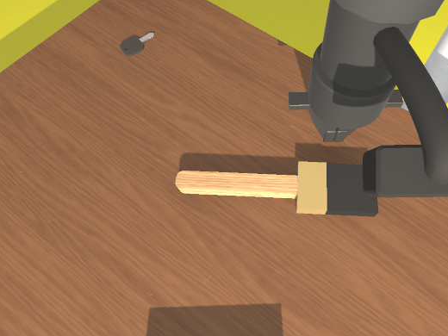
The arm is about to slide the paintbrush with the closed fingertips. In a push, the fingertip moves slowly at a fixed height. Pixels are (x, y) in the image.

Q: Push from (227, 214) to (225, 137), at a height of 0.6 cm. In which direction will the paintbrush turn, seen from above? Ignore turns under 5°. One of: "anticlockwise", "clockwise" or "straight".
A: clockwise
